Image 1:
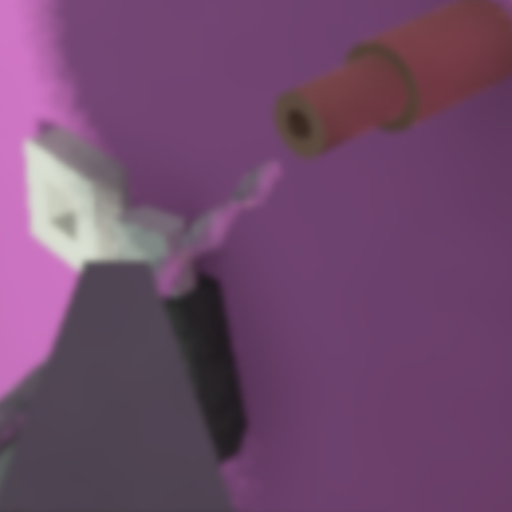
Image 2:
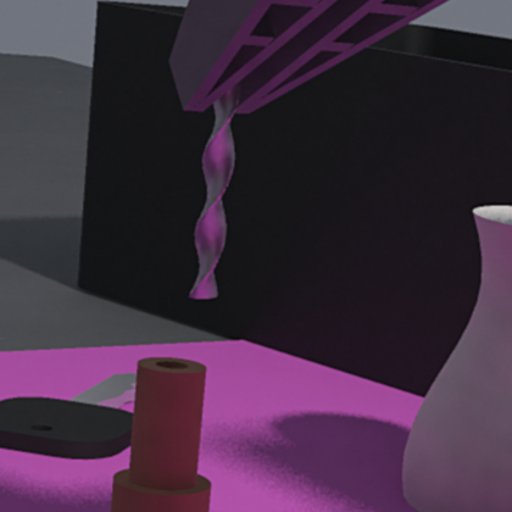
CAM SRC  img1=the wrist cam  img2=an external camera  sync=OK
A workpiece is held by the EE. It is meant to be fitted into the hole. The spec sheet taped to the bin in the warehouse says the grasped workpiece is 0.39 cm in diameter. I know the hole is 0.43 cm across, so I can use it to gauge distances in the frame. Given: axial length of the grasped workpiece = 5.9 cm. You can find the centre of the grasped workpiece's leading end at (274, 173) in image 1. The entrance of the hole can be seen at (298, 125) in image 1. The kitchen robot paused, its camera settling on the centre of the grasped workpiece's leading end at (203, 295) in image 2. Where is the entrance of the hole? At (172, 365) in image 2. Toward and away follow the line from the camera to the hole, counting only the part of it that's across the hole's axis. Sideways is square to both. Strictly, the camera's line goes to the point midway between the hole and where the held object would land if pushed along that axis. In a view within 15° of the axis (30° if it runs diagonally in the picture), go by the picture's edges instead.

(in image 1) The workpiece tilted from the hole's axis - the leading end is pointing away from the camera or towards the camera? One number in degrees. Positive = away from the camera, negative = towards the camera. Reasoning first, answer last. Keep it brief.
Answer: If it were straight, the workpiece would be seen about 53° from end-on
It's seen about 49° from end-on
Its back end leans 53 - 49 = 4° towards the camera, so its leading end points away from the camera
Answer: 4
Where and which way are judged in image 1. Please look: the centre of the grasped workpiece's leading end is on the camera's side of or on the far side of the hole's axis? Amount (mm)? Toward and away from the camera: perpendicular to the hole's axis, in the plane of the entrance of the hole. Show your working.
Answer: Image 1: leading end at (274, 173), hole at (298, 125)
Image 2: leading end at (203, 295), hole at (172, 365)
Let g be the gap along the axis, d the offset away from image 1's camera, and s the offset downward in image 1
s ≈ 3.9 mm
In image 1 it looks 5.2 mm out along the axis: 0.77 g + 0.63 d - 0.01 s = 5.2
In image 2 it looks 3.2 mm across the axis (right is positive): -0.96 d - 0.3 s = 3.2
Solving: g = 10.5 mm, d = -4.6 mm
Answer: 4.6 mm to the camera's side
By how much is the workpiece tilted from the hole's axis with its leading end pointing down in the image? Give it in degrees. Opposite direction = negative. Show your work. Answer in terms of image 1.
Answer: Leading end at (274, 173)
30 mm back along its center line: (116, 319)
If it were straight, that would be at (76, 270)
The difference has a component of 60.2 px down in the image
At about 9.85 px/mm, that's 60.2 / 9.85 = 6.1 mm
Its back end leans asin(6.1 / 30) = 12° that way, so its leading end points up in the image
Answer: -12
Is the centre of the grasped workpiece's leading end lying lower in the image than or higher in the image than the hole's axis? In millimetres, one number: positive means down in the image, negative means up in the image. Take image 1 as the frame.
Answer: 3.9
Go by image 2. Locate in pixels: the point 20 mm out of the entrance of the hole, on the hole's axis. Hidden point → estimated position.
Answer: (184, 213)
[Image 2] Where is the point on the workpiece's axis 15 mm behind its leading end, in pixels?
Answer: (215, 185)
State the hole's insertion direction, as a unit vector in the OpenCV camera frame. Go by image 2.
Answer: [-0.12, 0.96, 0.25]
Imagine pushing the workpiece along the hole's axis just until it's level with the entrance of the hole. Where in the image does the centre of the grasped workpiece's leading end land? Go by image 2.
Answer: (196, 375)
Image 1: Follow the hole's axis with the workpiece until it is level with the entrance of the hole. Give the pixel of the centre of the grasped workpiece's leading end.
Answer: (334, 143)
